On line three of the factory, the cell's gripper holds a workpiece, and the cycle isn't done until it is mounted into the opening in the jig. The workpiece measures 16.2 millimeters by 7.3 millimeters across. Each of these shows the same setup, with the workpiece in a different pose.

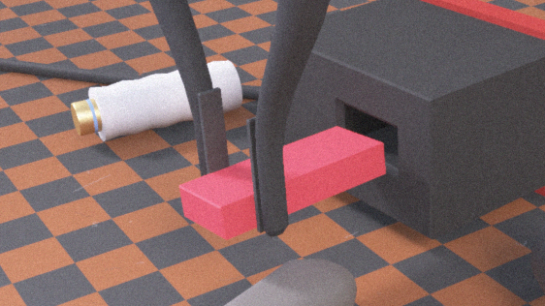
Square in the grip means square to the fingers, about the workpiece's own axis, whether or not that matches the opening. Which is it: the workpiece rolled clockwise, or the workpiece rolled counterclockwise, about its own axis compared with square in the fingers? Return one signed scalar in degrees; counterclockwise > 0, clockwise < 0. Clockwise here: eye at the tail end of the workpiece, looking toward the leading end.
5.0

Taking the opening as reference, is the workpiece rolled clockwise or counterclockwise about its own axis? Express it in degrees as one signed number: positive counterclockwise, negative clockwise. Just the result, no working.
5.0

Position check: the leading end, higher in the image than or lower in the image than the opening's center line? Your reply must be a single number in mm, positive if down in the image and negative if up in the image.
2.1

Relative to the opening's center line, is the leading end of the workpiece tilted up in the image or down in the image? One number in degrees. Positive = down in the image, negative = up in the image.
0.0

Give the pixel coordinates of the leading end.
[362, 149]

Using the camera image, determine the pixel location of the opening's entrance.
[366, 137]

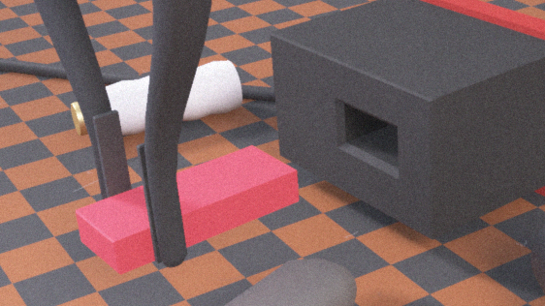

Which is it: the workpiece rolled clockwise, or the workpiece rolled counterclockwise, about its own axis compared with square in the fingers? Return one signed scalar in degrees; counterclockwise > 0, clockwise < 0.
0.0

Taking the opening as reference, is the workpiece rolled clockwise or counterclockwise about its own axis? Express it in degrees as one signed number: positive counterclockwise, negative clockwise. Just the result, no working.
0.0

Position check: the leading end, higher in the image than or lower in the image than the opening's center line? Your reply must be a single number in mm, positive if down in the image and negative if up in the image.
0.0

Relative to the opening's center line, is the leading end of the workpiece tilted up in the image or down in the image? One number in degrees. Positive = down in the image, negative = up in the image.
0.0

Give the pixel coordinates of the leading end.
[276, 172]

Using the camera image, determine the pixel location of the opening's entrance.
[366, 137]

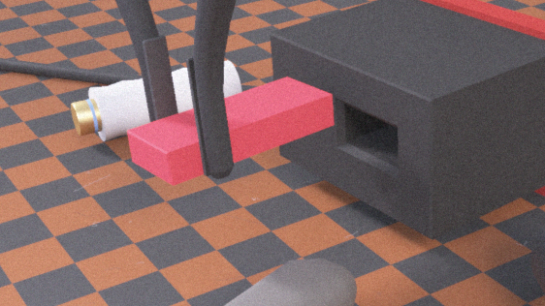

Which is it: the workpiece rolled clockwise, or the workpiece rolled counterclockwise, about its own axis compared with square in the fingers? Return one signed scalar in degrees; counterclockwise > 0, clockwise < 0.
-1.2

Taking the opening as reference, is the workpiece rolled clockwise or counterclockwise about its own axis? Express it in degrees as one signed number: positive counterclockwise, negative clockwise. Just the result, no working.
1.8

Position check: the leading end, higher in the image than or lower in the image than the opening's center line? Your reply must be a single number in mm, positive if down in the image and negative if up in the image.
-12.2

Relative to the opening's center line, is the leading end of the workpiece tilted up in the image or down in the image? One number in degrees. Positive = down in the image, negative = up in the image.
-0.3

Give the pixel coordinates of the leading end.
[311, 100]

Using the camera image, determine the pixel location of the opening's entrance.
[366, 137]

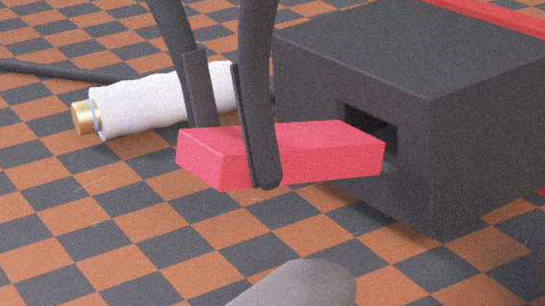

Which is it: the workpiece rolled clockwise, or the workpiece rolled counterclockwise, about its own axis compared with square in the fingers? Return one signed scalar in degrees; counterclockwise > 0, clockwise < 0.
-8.7

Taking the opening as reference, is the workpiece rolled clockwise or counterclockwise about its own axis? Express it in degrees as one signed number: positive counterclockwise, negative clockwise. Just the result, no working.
-0.3

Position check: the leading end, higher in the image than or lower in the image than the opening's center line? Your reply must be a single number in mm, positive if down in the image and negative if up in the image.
1.4

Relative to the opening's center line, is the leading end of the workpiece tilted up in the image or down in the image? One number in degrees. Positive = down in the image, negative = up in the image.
12.5

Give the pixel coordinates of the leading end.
[359, 146]

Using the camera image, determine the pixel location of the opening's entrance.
[366, 137]

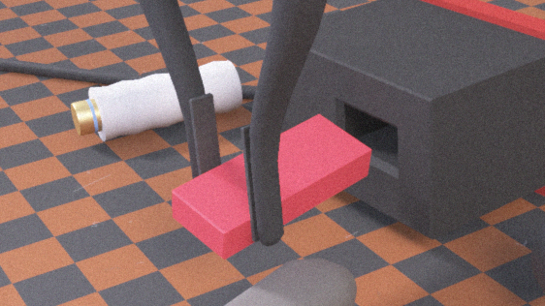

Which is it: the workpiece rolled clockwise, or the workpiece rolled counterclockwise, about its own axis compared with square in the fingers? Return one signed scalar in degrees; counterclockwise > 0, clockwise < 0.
-15.0

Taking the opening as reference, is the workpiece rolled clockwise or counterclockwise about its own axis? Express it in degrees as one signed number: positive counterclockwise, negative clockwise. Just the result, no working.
-14.9

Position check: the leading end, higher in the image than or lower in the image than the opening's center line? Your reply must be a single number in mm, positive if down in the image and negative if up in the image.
-0.4

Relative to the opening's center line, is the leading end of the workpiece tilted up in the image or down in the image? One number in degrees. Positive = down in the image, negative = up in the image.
-6.1

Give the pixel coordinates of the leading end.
[344, 144]

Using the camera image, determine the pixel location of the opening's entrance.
[366, 137]
